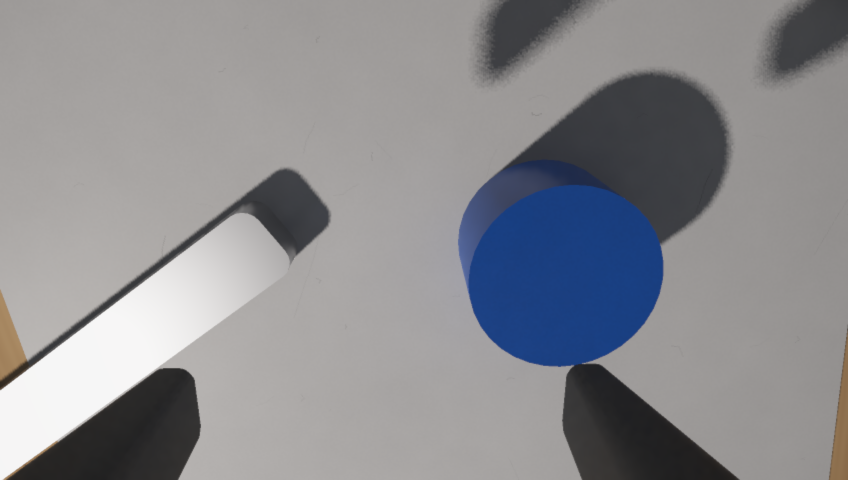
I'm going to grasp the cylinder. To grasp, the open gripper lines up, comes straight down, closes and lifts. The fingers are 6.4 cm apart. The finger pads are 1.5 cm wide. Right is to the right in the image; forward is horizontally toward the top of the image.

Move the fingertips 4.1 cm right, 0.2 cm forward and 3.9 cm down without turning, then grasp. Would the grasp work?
No.

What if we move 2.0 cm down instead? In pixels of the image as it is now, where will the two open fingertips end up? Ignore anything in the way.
(230, 346) and (539, 343)
